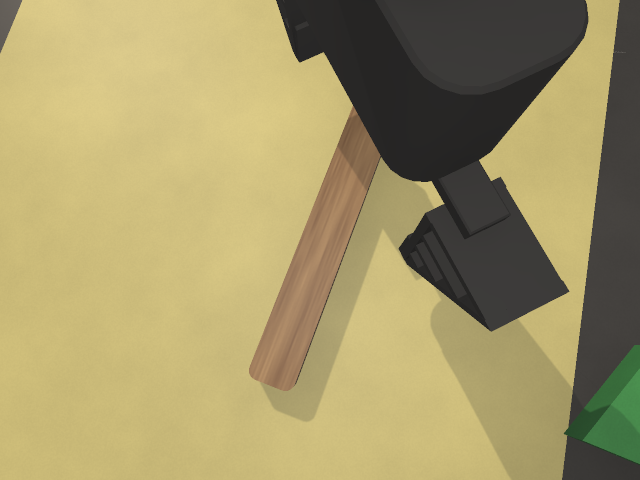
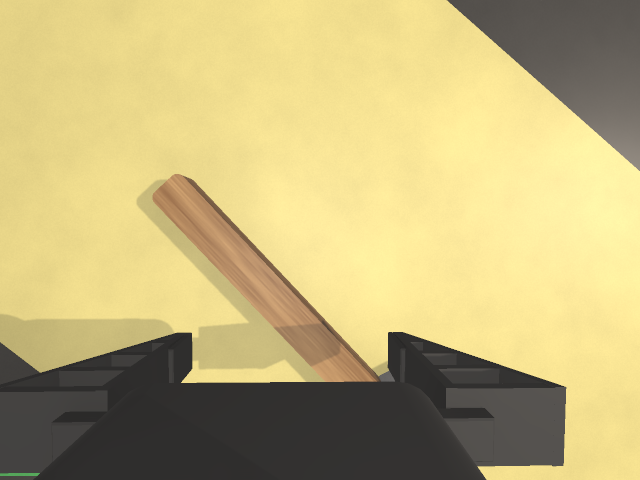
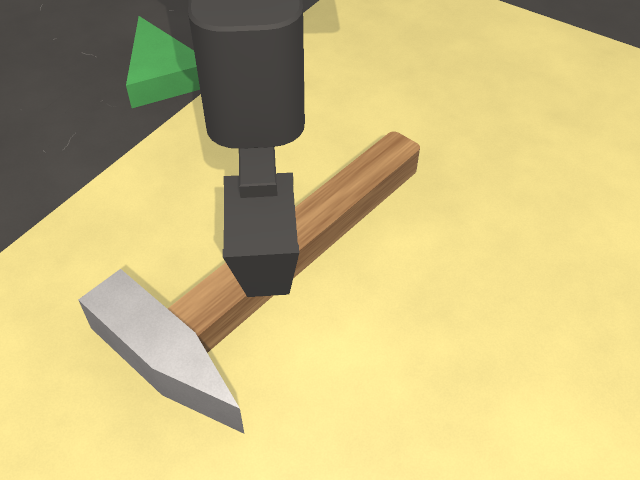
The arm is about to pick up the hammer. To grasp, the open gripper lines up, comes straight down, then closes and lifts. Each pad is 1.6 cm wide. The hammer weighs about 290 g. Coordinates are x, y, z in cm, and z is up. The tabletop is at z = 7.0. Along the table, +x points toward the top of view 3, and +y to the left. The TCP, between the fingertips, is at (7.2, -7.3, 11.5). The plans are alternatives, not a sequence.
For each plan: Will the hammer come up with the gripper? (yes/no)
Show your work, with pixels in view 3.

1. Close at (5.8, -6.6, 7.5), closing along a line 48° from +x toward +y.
Open fingertips: (190, 234) and (321, 336)
Their height above the table: 0.5 cm
Way in: clear.
The fingers overlap it by 1.1 cm from their tips.
Width at the pads: 1.9 cm
Once gripped, the pads press on it head-on.
Weight: about 290 g
Center of mass: (174, 330), 4.3 cm horizontally from the middle of where it's gripped
The pads can hold that.
Answer: yes

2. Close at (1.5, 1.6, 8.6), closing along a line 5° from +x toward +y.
Open fingertips: (58, 267) and (22, 451)
Their height above the table: 1.6 cm
Way in: clear.
Between the pads: nothing. They close 0.5 cm to the side of it.
Answer: no

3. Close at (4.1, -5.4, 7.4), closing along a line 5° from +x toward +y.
Open fingertips: (223, 241) and (222, 403)
Their height above the table: 0.4 cm
Way in: a finger hits the hammer at (198, 384).
Answer: no

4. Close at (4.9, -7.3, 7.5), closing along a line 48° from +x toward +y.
Open fingertips: (202, 248) and (337, 354)
Their height above the table: 0.5 cm
Way in: clear.
The fingers overlap it by 1.1 cm from their tips.
Width at the pads: 2.2 cm
Once gripped, the pads press on it head-on.
Weight: about 290 g
Center of mass: (174, 330), 4.1 cm horizontally from the middle of where it's gripped
The pads can hold that.
Answer: yes

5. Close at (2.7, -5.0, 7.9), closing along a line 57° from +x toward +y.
Open fingertips: (134, 289) and (292, 384)
Their height above the table: 0.9 cm
Way in: a finger hits the hammer at (113, 283).
Answer: no

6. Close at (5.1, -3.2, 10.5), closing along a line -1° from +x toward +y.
Open fingertips: (148, 341) and (180, 181)
Their height above the table: 3.5 cm
Way in: clear.
Between the pads: nothing. They close 1.3 cm short of it.
Answer: no
